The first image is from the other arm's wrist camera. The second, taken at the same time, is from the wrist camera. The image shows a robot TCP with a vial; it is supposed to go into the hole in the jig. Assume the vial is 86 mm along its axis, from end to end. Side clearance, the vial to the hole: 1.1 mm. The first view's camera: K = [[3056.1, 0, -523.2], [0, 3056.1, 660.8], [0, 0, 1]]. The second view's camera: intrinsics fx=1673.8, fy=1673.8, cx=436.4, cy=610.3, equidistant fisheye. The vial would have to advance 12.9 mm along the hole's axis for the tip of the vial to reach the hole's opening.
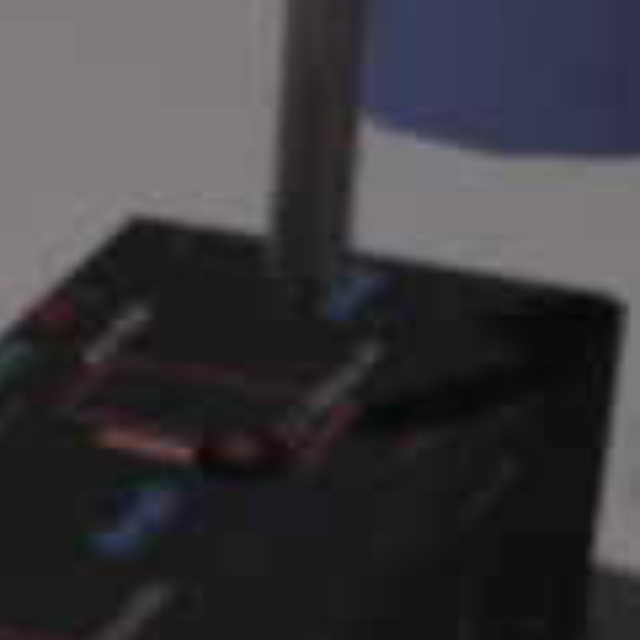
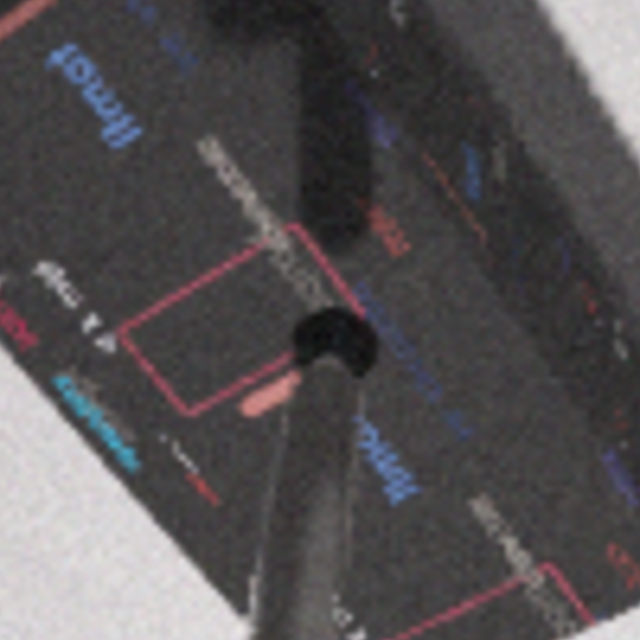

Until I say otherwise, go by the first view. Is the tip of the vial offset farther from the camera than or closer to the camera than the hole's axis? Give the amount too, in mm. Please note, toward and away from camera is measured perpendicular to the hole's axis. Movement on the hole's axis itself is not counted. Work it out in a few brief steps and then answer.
The first view: tip at [303, 327], hole at [245, 457]
The second view: tip at [330, 362], hole at [334, 346]
Let g be the gap along the axis, d the offset away from the first view's camera, and s the offset to the right in the first view
s ≈ 4.6 mm
In the first view it looks 12.7 mm out along the axis: 0.89 g + 0.46 d = 12.7
In the second view it looks -0.1 mm across the axis (right is positive): -0.87 d + 0.49 s = -0.1
Solving: g = 12.9 mm, d = 2.7 mm
So: farther, 2.7 mm

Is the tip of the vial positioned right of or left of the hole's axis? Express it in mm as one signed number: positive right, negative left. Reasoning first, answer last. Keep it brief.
Tip at [303, 327], hole at [245, 457]
Gap along the axis ≈ 12.9 mm
Pushed straight in, it lands at [294, 447]
Its miss has a component of 48.4 px right
Scale that way ≈ 10.56 px/mm
Offset = 48.4 / 10.56 = 4.6 mm
So: 4.6
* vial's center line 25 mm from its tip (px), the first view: [321, 78]
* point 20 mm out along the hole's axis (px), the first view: [257, 268]
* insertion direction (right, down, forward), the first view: [0.07, 0.86, 0.51]
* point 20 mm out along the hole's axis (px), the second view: [321, 438]
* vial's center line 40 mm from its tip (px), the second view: [298, 588]
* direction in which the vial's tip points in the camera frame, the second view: [0.02, -0.63, 0.78]
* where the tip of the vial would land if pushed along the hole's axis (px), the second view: [339, 306]
